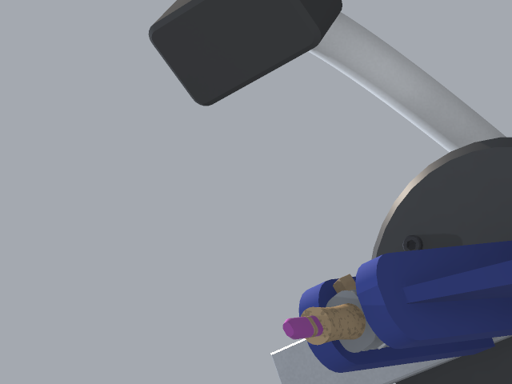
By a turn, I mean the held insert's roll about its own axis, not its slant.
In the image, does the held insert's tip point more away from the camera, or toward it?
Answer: toward
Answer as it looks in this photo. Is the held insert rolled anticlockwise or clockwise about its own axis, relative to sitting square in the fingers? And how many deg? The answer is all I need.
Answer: anticlockwise, 13°
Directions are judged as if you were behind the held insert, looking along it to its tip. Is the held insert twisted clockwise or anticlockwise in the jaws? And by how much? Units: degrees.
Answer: clockwise, 13°
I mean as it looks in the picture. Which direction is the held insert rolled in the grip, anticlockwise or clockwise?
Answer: anticlockwise
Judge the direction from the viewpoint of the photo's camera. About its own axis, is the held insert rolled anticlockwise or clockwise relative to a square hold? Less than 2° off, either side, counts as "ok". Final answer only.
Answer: anticlockwise
